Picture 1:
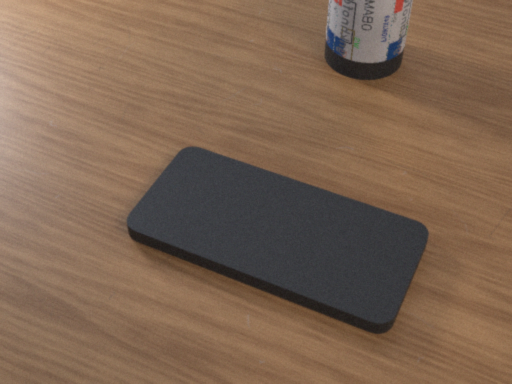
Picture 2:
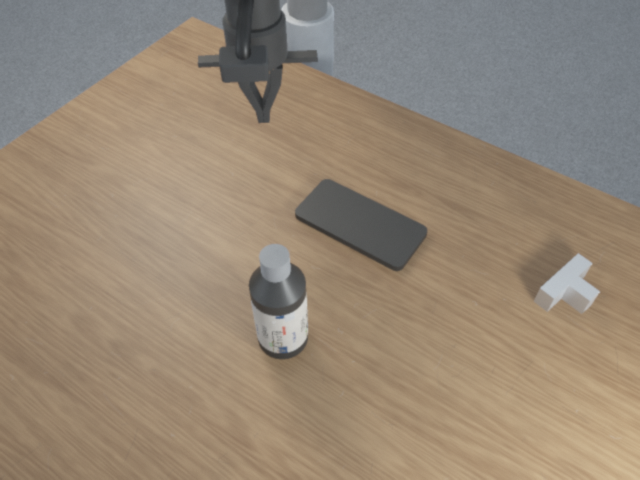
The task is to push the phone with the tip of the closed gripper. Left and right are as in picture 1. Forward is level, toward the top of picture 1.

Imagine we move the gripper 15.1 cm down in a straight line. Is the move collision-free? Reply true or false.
false
